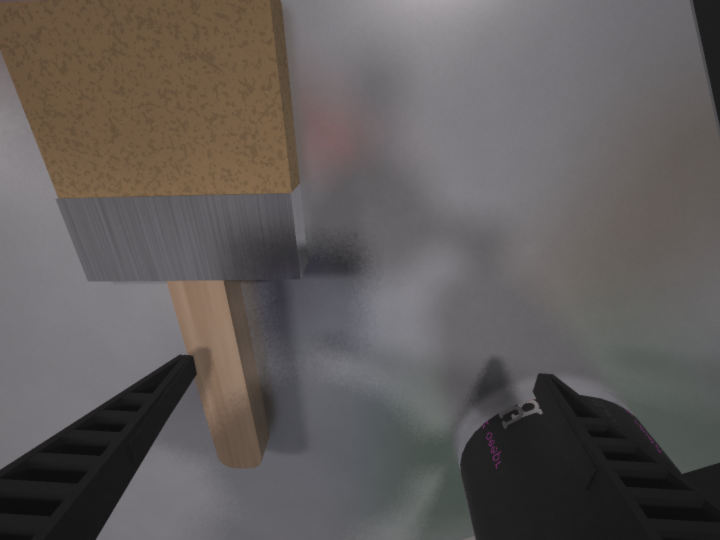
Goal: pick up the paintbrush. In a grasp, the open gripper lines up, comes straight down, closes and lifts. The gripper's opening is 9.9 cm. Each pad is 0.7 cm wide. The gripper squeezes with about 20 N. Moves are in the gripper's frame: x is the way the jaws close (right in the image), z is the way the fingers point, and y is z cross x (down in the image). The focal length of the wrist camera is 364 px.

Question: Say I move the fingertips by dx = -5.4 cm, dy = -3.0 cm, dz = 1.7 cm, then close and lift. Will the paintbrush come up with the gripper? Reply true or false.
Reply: true

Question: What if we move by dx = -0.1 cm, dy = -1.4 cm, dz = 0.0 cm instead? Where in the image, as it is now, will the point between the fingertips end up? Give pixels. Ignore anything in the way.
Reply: (360, 334)

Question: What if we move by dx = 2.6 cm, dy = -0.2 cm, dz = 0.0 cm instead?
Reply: (455, 371)
